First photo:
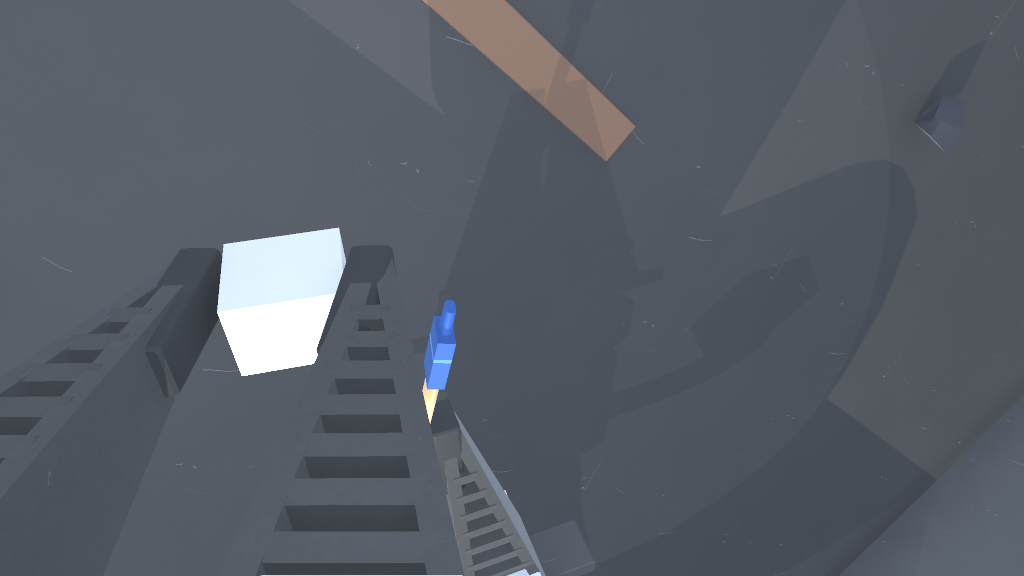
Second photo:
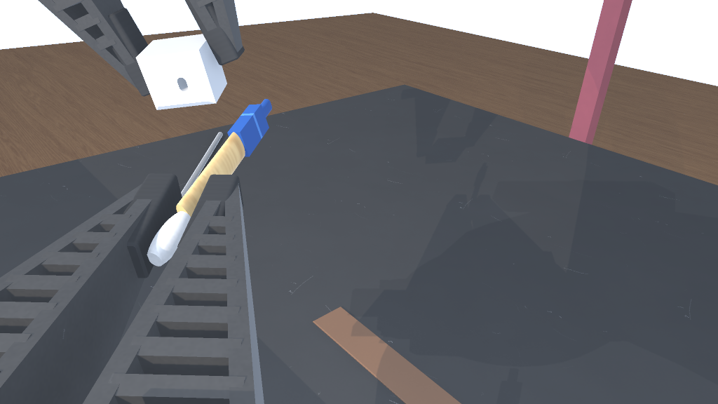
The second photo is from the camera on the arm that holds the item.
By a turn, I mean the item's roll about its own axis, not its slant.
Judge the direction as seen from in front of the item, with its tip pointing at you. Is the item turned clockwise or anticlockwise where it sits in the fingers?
clockwise
